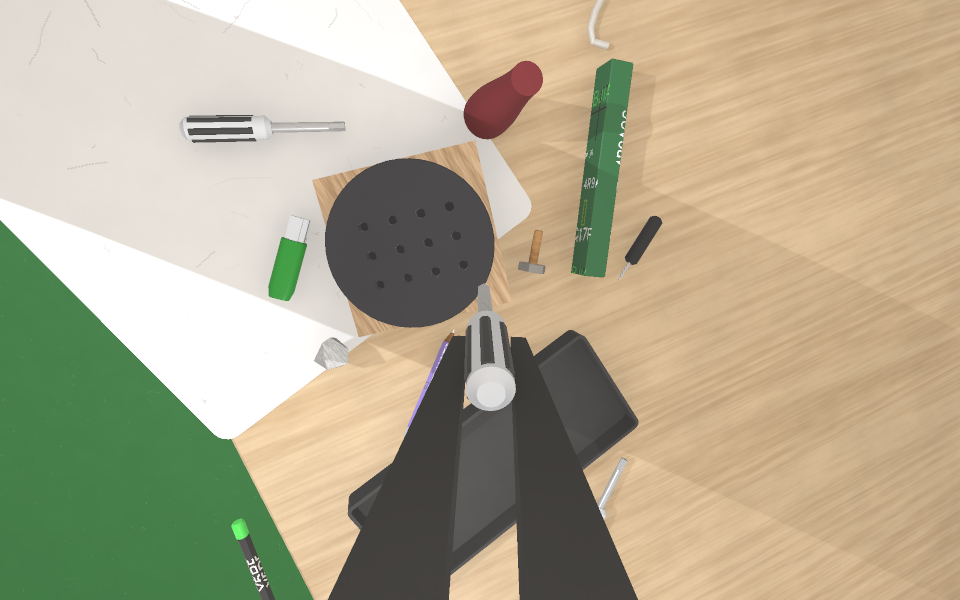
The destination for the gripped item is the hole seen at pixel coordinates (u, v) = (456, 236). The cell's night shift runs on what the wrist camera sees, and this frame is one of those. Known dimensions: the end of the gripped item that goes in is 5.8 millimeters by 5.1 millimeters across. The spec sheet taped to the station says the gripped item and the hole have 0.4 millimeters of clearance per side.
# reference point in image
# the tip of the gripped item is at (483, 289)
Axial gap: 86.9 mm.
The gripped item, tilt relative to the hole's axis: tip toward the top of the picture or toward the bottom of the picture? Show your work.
Tip at (483, 289)
50 mm back along its center line: (486, 332)
If it were straight, that would be at (484, 315)
The difference has a component of 17.6 px toward the bottom of the picture
At about 2.74 px/mm, that's 17.6 / 2.74 = 6.4 mm
Its rear end leans asin(6.4 / 50) = 7° that way, so its tip points toward the top of the picture
So: up
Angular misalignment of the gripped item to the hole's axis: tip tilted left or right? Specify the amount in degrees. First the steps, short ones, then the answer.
Tip at (483, 289)
50 mm back along its center line: (486, 332)
If it were straight, that would be at (484, 315)
The difference has a component of 2.2 px right
At about 2.82 px/mm, that's 2.2 / 2.82 = 0.8 mm
Its rear end leans asin(0.8 / 50) = 1° that way, so its tip points left
So: 1 degree left
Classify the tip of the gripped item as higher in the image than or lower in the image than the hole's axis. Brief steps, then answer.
Tip at (483, 289), hole at (456, 236)
Gap along the axis ≈ 86.9 mm
Pushed straight in, it lands at (482, 263)
Its miss has a component of 27.2 px toward the bottom of the picture
Scale that way ≈ 1.61 px/mm
Offset = 27.2 / 1.61 = 16.9 mm
So: lower
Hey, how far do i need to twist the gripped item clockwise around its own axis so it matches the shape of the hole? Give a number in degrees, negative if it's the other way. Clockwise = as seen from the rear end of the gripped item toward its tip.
-14
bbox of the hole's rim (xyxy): [451, 231, 461, 241]
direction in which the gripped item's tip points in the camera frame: [-0.03, -0.32, 0.95]
